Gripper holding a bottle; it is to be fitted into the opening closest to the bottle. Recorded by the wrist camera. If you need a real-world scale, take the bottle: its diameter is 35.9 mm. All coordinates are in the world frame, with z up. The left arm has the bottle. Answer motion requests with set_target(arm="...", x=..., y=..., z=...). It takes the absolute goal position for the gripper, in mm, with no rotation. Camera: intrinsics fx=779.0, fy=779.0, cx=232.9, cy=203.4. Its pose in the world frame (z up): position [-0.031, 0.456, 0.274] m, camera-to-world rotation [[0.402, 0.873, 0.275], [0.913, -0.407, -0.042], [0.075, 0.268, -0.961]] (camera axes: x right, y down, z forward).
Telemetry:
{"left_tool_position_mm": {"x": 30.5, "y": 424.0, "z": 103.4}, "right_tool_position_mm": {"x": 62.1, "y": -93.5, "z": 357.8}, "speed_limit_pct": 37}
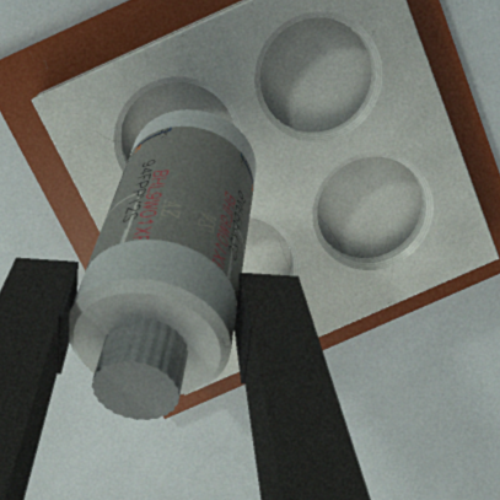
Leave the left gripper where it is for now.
set_target(arm="left", x=30.5, y=424.0, z=103.4)
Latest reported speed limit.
37%
